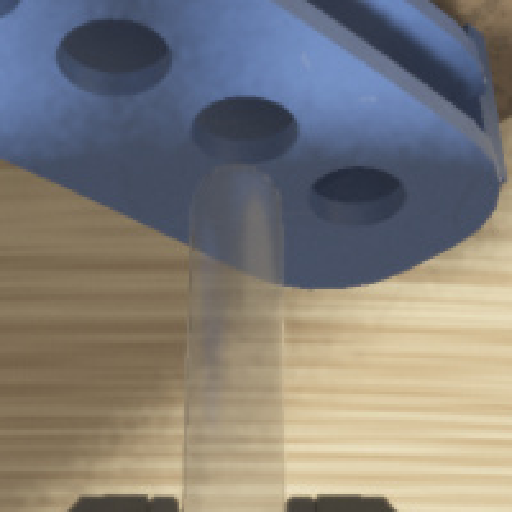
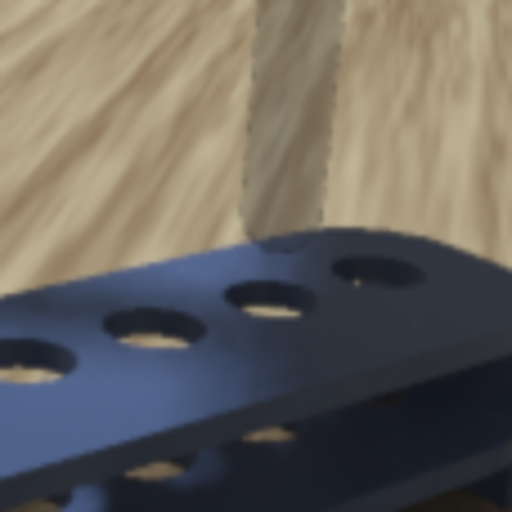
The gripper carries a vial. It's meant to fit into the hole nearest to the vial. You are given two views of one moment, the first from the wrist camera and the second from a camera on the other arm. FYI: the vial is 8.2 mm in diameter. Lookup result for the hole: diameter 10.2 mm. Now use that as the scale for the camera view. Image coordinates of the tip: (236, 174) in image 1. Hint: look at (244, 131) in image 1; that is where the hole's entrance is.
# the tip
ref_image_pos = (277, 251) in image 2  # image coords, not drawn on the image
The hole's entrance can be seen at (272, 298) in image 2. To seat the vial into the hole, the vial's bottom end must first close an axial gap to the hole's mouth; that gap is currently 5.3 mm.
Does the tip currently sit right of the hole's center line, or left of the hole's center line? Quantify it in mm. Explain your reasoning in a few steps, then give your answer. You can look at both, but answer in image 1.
Tip at (236, 174), hole at (244, 131)
Gap along the axis ≈ 5.3 mm
Pushed straight in, it lands at (236, 132)
Its miss has a component of 8.0 px left
Scale that way ≈ 10.62 px/mm
Offset = 8.0 / 10.62 = 0.8 mm
So: Left, 0.8 mm

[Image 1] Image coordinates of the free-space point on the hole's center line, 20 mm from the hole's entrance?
(245, 306)

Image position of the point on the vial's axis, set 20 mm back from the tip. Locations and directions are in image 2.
(296, 52)

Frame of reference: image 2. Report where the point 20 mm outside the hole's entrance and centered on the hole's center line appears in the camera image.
(291, 105)

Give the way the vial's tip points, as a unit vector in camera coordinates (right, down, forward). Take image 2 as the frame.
[-0.07, 0.89, 0.45]

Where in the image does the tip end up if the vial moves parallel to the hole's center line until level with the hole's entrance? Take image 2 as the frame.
(273, 300)
